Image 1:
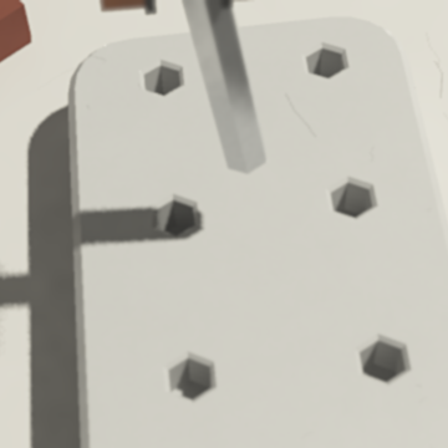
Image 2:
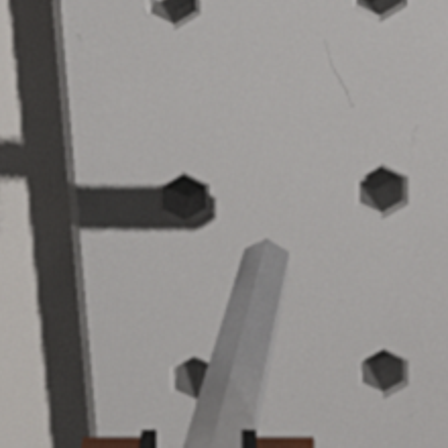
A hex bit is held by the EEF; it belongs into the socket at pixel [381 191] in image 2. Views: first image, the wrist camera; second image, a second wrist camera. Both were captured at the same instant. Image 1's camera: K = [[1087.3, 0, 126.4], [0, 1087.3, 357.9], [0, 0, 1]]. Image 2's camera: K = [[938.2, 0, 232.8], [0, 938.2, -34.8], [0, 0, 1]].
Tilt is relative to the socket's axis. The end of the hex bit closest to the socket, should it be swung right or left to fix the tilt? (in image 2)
It should be swung left.
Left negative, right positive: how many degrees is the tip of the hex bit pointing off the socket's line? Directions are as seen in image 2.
9°
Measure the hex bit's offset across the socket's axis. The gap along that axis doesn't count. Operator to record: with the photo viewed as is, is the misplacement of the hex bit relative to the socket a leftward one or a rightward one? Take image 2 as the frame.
Leftward
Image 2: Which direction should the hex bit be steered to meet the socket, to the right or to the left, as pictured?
It should be steered to the right.
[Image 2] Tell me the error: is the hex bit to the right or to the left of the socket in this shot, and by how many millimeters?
To the left, 13 millimeters
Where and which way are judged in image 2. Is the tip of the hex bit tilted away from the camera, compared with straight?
Yes
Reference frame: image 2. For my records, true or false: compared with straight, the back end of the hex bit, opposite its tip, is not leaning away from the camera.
True
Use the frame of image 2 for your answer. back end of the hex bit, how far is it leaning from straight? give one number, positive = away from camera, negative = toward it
-3°
